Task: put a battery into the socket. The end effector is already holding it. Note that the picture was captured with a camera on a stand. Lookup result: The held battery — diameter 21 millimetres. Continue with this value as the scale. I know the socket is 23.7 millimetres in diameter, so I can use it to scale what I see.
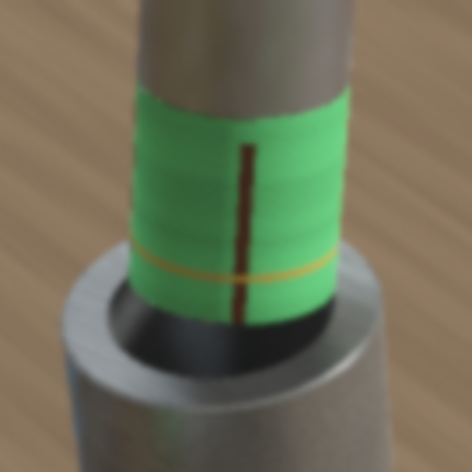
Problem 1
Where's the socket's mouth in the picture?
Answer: [220, 307]

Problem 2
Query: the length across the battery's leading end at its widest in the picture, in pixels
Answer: 207 px

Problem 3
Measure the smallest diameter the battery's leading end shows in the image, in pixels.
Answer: 88 px

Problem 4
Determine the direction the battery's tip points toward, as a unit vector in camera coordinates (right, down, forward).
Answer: [-0.03, 0.83, 0.56]

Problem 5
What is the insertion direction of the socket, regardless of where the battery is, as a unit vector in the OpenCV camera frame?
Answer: [0.11, 0.70, 0.71]

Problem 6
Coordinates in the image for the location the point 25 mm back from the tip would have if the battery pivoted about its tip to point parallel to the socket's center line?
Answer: [211, 72]

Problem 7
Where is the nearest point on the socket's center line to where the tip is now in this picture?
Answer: [216, 263]

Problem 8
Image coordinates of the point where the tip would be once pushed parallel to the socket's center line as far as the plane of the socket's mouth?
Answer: [235, 325]

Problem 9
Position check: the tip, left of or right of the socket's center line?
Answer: right

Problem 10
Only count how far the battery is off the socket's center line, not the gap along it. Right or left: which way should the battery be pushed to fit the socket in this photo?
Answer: It should be pushed to the left.

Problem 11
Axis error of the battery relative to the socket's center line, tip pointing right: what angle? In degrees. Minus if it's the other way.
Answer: -8

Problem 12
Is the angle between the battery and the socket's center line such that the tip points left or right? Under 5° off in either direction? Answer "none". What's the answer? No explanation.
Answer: left

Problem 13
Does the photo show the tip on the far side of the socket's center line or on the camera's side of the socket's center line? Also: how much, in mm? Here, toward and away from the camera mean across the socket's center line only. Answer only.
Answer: camera's side, 3.3 mm

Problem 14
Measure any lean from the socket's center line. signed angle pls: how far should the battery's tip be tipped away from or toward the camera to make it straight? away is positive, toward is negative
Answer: +11°

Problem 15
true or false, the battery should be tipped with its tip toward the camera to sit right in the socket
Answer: false
